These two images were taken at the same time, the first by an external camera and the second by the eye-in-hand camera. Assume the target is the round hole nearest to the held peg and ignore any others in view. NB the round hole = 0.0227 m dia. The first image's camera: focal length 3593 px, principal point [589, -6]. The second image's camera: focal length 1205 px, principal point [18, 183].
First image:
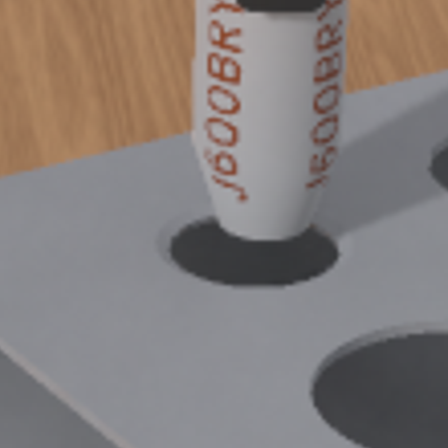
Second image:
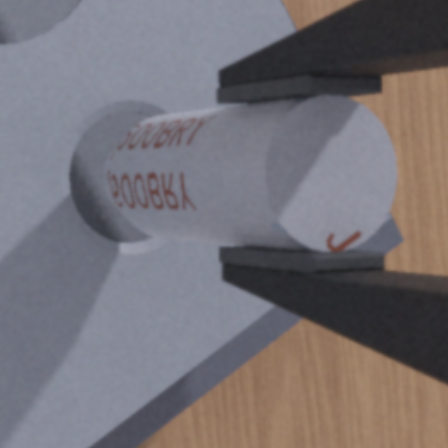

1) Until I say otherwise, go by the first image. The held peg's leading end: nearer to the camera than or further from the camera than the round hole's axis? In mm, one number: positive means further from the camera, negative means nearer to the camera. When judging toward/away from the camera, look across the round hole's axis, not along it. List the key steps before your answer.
The first image: tip at [264, 220], round hole at [254, 243]
The second image: tip at [135, 177], round hole at [131, 177]
Let g be the gap along the axis, d the offset away from the first image's camera, and s the offset to the right in the first image
s ≈ 1.1 mm
In the first image it looks 3.1 mm out along the axis: 0.9 g + 0.44 d = 3.1
In the second image it looks 0.1 mm across the axis (down is positive): 1.0 d - 0.06 s = 0.1
Solving: g = 3.4 mm, d = 0.2 mm
=> +0.2
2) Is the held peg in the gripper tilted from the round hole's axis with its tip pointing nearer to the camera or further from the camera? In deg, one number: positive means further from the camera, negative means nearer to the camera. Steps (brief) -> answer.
If it were straight, the held peg would be seen about 64° from end-on
It's seen about 64° from end-on
Its rear end leans 64 - 64 = 0°
=> 0
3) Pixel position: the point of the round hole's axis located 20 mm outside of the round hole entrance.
[259, 106]
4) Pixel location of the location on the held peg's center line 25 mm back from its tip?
[270, 47]
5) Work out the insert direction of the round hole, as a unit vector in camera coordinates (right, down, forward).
[-0.07, 0.92, 0.38]
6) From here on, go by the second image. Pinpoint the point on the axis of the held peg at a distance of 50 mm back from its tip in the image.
[309, 173]
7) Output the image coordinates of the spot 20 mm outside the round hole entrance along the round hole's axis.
[189, 176]
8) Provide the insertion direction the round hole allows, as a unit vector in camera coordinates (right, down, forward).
[-0.36, 0.00, 0.93]
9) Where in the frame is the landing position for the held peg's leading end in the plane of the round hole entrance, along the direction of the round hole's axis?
[126, 177]
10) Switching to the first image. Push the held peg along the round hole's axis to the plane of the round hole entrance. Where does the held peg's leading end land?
[263, 243]
